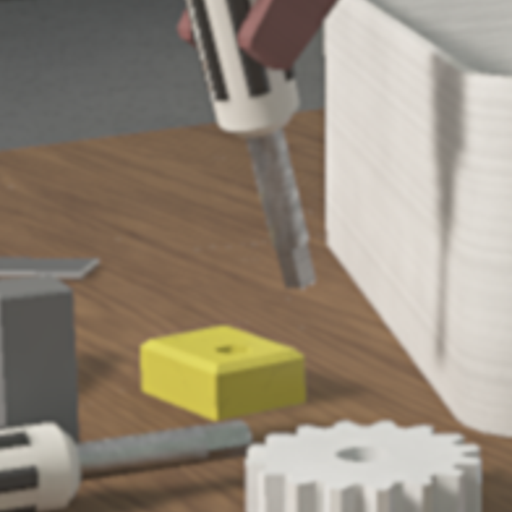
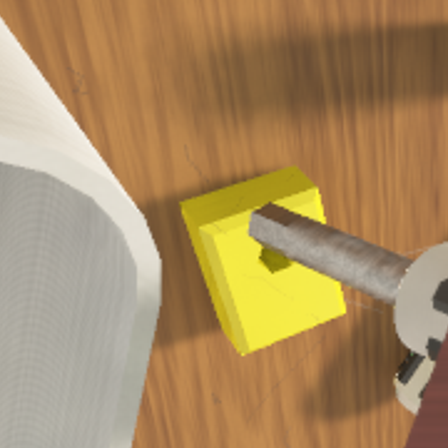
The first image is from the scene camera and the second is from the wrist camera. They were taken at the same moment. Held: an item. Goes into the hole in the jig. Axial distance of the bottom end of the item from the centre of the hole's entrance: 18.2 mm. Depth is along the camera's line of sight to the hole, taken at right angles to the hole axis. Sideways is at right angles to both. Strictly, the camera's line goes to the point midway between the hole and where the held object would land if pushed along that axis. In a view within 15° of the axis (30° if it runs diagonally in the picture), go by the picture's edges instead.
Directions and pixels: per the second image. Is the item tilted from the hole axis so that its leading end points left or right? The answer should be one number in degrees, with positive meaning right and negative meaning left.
-17
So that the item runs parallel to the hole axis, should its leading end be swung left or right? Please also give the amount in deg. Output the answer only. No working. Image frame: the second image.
17° right
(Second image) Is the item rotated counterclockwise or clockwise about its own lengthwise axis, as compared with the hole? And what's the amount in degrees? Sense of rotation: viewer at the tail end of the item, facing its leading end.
0°
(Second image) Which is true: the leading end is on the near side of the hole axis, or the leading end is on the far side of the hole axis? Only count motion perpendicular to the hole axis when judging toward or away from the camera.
Near side
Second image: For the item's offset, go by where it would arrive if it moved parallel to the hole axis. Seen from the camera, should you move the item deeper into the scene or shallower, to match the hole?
Deeper
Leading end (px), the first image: (300, 282)
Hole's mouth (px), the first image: (232, 349)
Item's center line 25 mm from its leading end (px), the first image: (275, 180)
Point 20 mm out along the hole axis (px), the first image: (230, 264)
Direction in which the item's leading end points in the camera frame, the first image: [0.31, 0.84, 0.44]
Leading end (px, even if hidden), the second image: (264, 223)
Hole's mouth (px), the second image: (277, 255)
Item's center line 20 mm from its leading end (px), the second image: (342, 257)
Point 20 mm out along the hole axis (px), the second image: (320, 304)
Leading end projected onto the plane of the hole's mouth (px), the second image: (225, 179)
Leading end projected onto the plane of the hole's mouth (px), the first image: (300, 362)
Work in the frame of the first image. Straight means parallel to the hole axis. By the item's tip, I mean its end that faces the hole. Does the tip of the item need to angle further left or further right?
Further left
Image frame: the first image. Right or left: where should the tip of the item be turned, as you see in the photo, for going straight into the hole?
left
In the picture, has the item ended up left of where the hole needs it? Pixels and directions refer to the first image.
No
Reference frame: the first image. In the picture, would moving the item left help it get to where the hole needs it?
Yes
